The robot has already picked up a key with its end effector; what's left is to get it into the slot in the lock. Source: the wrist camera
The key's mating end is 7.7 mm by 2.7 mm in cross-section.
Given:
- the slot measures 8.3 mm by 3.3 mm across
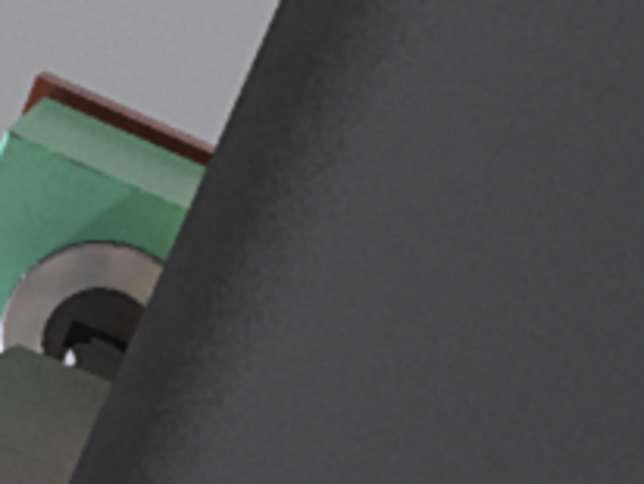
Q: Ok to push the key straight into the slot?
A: Yes. It's lined up and straight, so push it straight in.

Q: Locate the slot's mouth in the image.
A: (100, 346)

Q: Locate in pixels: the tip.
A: (98, 351)

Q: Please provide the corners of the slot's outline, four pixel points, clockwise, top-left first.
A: (72, 319), (139, 347), (128, 372), (61, 345)

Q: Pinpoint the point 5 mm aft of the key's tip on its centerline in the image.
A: (96, 362)

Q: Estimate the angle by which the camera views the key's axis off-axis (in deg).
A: 13.9°

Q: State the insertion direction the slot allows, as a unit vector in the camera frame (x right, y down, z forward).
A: [0.00, -0.31, 0.95]

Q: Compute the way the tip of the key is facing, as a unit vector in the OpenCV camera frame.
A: [0.00, -0.31, 0.95]

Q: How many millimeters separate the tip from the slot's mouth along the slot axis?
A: Unclear when looking along the axis: probably 0 to 6 mm. A look from the side would help.

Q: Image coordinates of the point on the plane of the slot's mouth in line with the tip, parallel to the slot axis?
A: (98, 346)

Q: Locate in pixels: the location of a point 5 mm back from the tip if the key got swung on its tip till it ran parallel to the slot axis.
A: (96, 362)
